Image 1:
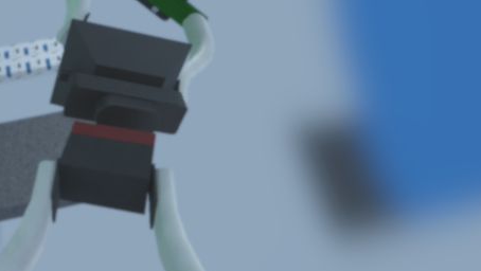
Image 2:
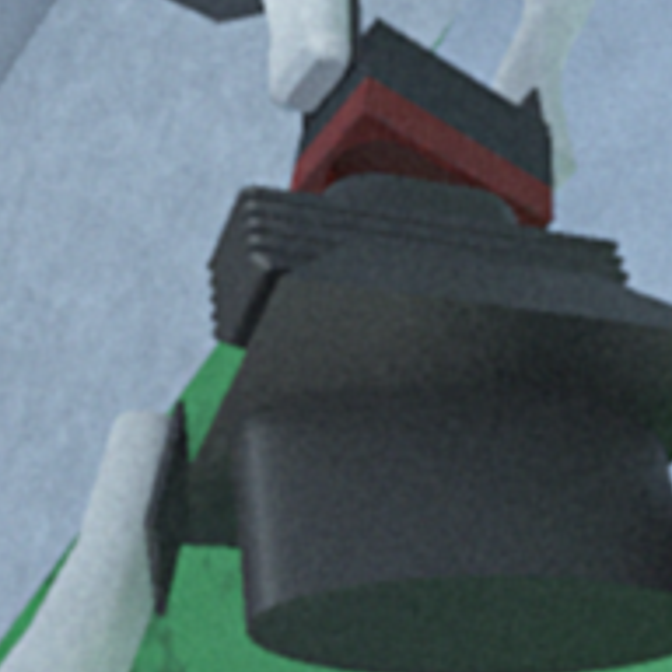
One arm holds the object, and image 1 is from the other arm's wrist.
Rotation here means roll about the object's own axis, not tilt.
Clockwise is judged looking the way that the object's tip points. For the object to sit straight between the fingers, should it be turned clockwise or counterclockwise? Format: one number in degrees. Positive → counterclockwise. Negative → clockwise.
21
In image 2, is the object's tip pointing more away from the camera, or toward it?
away
